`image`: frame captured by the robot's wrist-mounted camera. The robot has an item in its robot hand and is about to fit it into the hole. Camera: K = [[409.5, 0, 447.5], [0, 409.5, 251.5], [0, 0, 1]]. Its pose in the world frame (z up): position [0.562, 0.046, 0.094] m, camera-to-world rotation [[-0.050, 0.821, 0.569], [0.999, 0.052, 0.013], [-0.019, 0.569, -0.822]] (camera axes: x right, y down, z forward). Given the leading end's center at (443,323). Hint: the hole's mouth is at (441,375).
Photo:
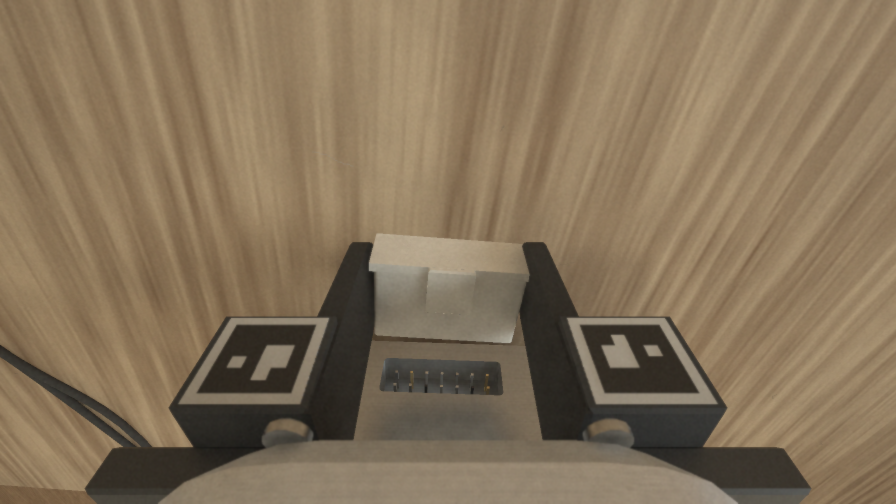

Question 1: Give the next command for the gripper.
Swing the item's tail end 4° left, pivoting on its leading end. Then push it straight in.
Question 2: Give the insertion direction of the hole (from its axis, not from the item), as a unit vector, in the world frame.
[1.00, 0.02, 0.00]
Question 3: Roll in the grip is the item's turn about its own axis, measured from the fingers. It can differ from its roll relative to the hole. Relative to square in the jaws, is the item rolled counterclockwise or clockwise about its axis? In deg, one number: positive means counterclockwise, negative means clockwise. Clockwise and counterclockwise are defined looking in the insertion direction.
0
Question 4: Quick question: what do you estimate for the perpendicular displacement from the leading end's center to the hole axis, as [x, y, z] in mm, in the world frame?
[0.0, 0.0, 0.0]
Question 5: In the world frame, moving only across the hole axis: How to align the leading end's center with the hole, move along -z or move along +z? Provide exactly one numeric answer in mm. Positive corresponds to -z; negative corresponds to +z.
0.0
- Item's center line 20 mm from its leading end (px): (451,257)
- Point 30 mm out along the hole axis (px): (444,291)
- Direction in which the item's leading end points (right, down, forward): [-0.09, 0.82, 0.56]
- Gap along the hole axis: 19.7 mm
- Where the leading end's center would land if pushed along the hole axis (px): (441,375)
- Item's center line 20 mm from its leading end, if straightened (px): (445,257)
